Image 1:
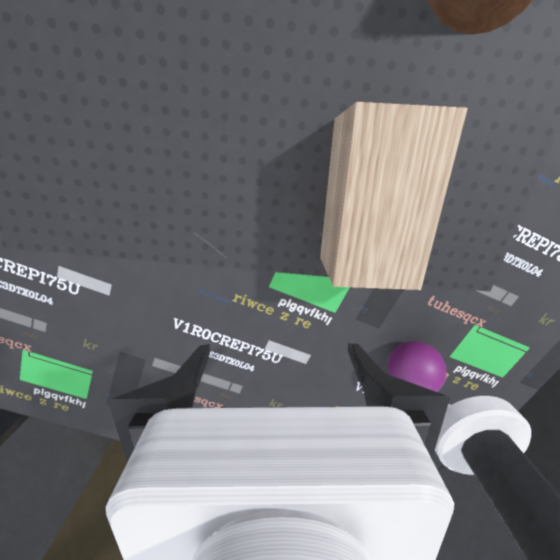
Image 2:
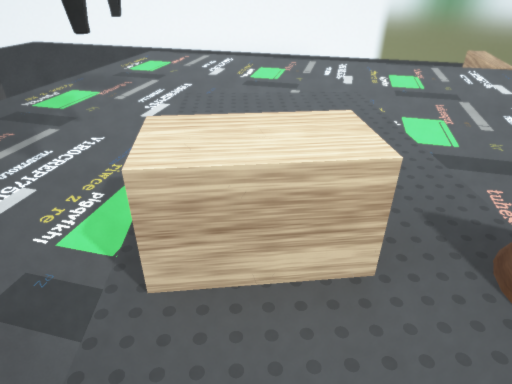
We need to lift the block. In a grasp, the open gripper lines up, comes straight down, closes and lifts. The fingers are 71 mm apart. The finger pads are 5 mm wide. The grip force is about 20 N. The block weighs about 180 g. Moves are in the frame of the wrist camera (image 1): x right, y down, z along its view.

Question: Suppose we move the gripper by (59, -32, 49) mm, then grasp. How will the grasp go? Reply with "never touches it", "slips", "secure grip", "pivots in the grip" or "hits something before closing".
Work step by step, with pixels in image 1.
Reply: Open fingertips: (313, 285) and (416, 284)
Their height above the table: 35 mm
Way in: clear.
Between the pads: nothing. They close 3 mm to the side of it.
Answer: never touches it
